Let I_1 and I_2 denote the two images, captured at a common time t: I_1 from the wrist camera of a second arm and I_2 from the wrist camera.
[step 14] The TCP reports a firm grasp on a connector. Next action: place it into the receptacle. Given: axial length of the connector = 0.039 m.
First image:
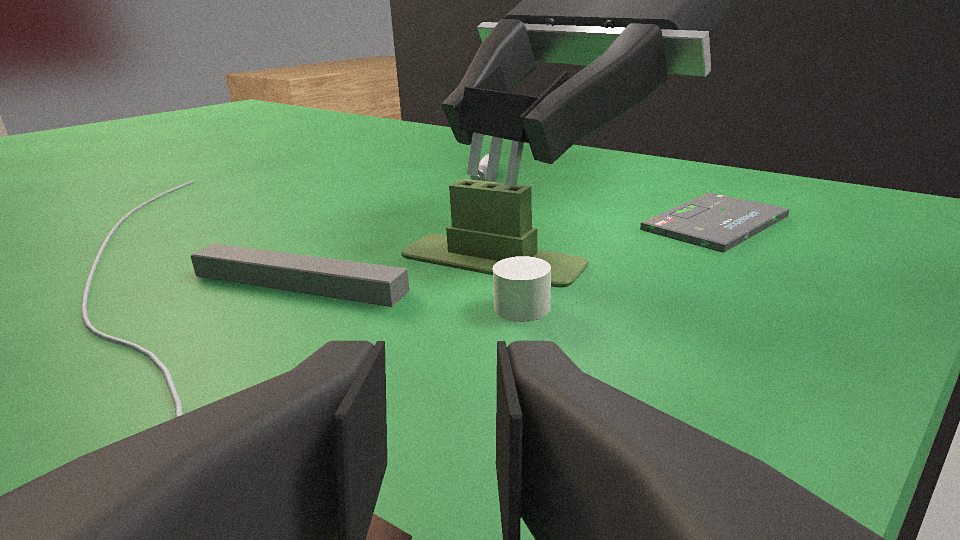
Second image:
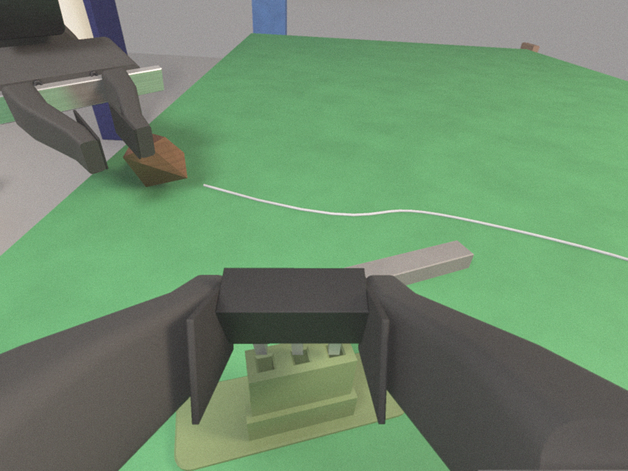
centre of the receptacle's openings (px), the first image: (489, 185)
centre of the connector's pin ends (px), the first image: (490, 180)
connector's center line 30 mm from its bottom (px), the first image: (501, 112)
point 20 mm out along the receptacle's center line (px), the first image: (487, 142)
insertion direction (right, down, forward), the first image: [0.05, 0.91, 0.42]
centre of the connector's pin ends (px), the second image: (297, 349)
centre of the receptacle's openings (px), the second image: (300, 355)
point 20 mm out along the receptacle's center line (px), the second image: (302, 315)
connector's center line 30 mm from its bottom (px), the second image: (294, 305)
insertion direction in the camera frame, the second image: [-0.05, 0.81, 0.58]
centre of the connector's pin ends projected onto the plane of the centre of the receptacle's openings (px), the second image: (297, 354)
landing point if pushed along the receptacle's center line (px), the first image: (491, 186)
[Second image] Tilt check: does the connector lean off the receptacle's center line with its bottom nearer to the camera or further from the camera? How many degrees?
further, 14°
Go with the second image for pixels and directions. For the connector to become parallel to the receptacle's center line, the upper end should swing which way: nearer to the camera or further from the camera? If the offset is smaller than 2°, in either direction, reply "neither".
further
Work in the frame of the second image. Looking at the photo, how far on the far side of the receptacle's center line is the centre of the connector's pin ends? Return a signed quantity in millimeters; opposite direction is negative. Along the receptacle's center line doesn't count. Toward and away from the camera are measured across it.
+0.2
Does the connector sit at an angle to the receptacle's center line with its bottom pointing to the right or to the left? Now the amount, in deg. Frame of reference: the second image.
right, 2°
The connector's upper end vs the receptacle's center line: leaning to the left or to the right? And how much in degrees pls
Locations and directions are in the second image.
left, 2°
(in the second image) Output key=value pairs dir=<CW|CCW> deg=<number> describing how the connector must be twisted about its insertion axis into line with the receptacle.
dir=CCW deg=15
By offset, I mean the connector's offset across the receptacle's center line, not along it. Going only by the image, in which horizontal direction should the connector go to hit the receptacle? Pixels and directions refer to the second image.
Rightward
